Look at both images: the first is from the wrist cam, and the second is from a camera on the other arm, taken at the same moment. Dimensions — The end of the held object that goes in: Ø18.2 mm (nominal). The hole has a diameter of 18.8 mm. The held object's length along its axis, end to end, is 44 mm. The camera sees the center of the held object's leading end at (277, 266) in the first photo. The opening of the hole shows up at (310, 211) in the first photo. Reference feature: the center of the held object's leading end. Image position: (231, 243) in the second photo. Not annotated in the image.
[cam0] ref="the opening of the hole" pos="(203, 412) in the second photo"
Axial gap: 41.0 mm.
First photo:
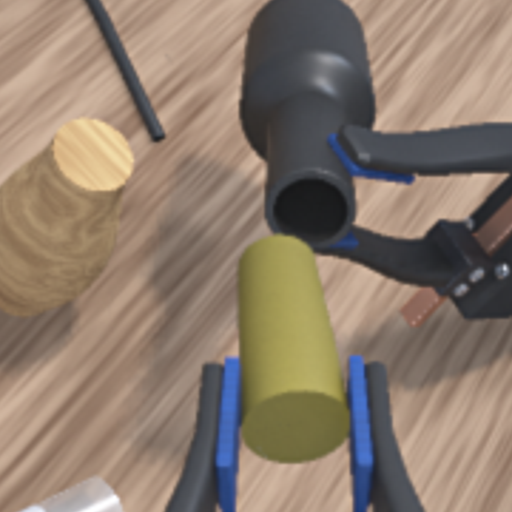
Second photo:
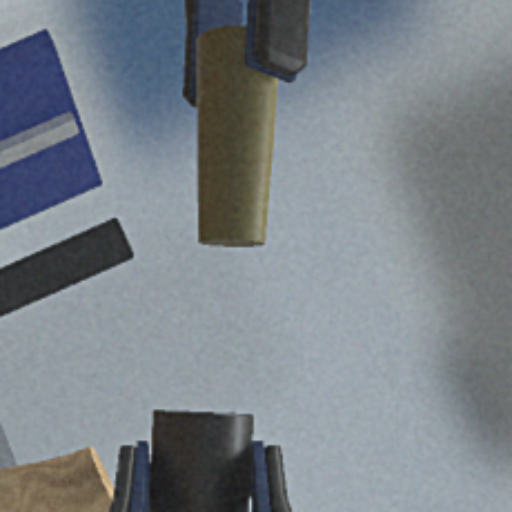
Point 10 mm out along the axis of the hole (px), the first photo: (311, 233)
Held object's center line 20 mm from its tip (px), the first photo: (285, 332)
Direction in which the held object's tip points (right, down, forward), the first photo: [-0.11, -0.71, 0.70]
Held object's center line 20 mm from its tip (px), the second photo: (234, 155)
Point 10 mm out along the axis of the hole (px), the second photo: (205, 368)
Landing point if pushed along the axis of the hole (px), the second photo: (223, 412)
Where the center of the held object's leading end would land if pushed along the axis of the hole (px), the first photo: (279, 170)

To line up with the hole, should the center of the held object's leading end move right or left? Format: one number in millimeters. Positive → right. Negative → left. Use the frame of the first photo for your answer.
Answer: 8

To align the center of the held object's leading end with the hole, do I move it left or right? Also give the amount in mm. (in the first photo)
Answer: 8 mm right

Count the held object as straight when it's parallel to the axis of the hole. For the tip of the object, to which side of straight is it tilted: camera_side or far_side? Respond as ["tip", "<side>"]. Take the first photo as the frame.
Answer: ["tip", "camera_side"]

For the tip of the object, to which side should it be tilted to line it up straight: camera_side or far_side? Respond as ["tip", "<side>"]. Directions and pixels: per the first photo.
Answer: ["tip", "far_side"]

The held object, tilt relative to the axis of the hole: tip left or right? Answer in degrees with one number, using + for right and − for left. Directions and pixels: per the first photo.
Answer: -5.1

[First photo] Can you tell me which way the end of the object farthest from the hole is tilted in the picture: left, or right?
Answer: Right

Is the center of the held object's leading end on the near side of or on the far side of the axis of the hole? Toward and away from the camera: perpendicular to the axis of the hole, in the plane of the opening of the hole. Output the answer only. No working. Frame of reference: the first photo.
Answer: Near side

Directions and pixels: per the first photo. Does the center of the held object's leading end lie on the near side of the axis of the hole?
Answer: Yes

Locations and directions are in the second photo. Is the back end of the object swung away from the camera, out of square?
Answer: No

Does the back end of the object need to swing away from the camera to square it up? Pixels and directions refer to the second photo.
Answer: Yes
